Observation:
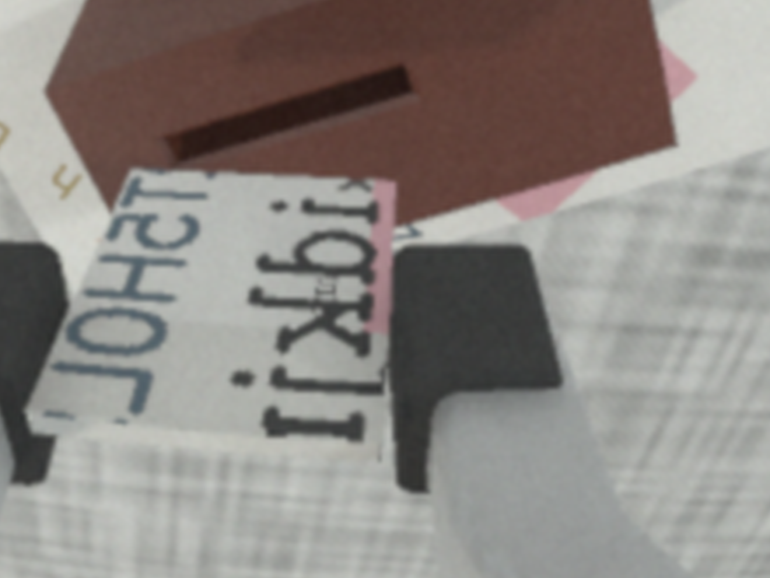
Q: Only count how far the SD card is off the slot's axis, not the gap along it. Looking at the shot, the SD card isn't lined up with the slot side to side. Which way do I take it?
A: Right
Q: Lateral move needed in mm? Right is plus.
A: 1.9 mm
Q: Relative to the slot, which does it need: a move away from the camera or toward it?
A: toward
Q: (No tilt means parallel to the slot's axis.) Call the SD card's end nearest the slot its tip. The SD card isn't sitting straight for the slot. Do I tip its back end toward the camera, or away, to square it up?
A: Away
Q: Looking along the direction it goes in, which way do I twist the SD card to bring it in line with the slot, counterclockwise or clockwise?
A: Twist it 19° counterclockwise.
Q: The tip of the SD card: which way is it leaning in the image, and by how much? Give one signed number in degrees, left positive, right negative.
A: -5°
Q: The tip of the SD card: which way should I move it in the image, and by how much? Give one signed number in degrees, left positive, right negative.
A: 5°
